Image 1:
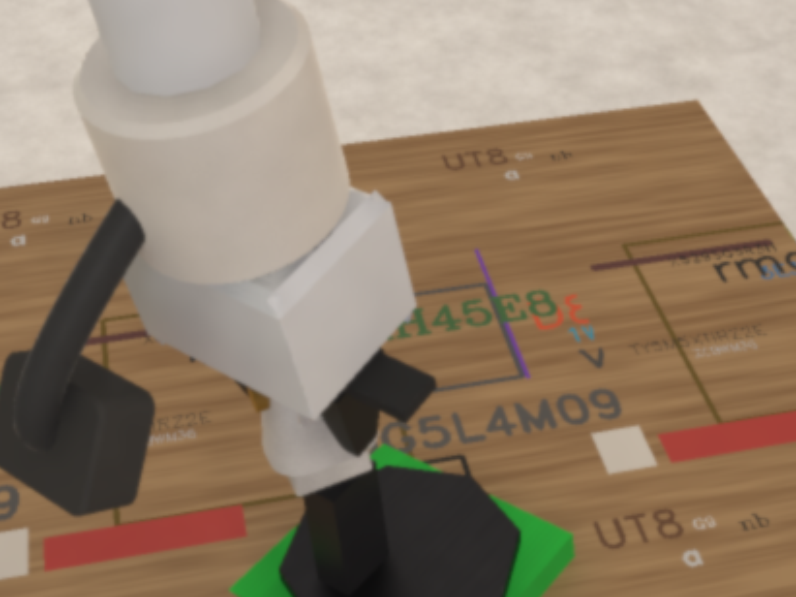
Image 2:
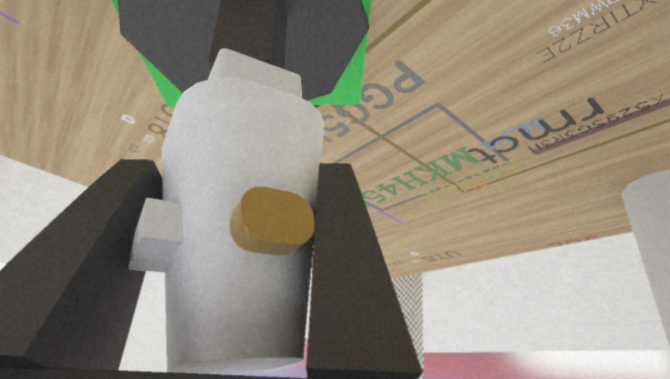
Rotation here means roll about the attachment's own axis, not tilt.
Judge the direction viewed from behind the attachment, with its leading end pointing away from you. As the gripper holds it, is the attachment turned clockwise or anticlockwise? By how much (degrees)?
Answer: clockwise, 30 deg
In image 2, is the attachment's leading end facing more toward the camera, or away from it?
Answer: away
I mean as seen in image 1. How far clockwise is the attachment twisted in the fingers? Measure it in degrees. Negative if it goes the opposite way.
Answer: 30
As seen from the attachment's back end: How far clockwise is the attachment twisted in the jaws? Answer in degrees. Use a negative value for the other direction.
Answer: 30
